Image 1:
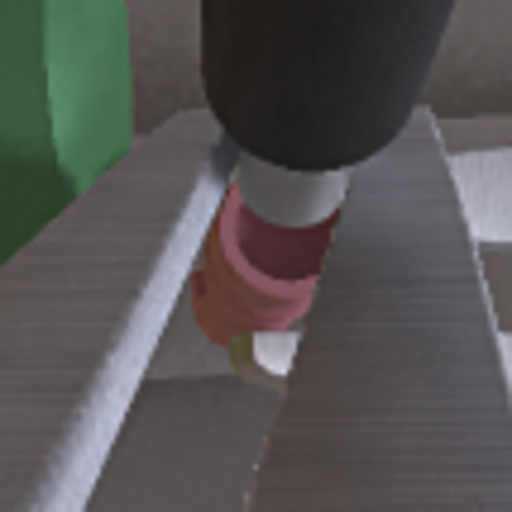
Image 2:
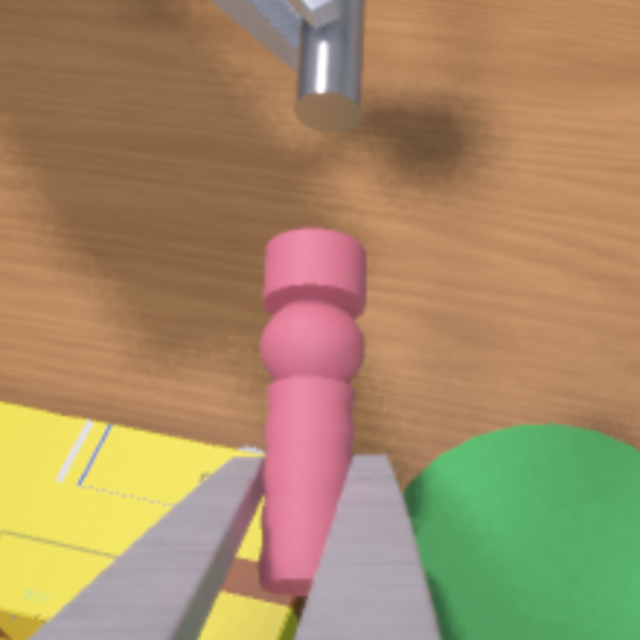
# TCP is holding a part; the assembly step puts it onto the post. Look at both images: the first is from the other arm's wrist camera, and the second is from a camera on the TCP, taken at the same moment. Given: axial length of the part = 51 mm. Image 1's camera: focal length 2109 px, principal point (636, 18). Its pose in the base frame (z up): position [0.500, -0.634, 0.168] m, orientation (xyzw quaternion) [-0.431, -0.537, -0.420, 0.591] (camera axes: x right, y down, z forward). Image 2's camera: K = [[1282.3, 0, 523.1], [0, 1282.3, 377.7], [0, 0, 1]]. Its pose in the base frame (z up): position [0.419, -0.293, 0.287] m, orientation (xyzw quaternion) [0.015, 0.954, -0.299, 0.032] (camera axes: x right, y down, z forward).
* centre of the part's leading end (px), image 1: (290, 226)
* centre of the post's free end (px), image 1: (294, 170)
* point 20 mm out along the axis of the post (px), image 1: (286, 212)
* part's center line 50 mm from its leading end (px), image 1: (241, 303)
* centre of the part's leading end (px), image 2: (316, 250)
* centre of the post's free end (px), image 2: (327, 112)
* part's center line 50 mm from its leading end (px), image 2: (304, 581)
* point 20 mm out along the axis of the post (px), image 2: (321, 219)
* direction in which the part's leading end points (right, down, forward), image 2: [-0.02, -0.93, 0.36]
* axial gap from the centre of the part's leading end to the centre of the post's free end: 2.60 cm
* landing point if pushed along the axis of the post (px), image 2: (325, 110)
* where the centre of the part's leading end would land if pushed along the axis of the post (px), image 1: (300, 174)

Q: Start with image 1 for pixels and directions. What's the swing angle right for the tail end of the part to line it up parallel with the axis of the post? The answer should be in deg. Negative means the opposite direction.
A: +4.8

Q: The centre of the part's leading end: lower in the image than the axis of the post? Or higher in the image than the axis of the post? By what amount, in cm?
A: lower, 0.03 cm

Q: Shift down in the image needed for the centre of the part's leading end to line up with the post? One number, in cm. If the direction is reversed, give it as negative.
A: -0.03

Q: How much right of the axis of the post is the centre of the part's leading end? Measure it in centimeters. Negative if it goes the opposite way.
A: +0.06
